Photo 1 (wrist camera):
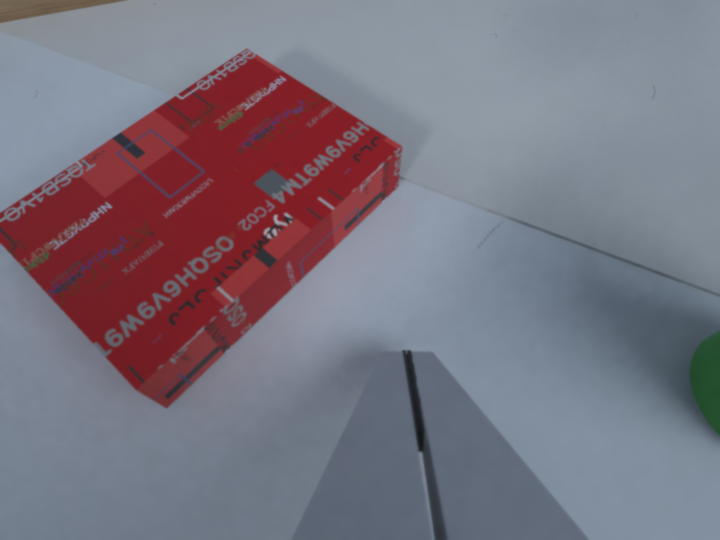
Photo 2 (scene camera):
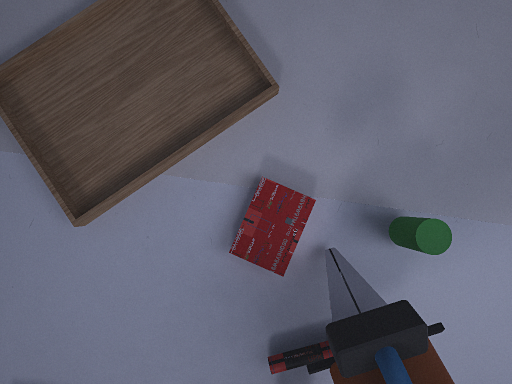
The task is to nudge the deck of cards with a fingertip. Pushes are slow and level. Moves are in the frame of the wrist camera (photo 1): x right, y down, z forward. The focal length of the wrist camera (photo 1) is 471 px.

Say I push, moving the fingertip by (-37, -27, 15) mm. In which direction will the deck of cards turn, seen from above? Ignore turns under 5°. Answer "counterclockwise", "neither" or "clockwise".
neither

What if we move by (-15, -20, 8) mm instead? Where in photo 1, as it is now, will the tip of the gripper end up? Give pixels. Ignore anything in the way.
(338, 270)

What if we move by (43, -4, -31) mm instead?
(699, 373)

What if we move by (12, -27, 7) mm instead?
(453, 238)
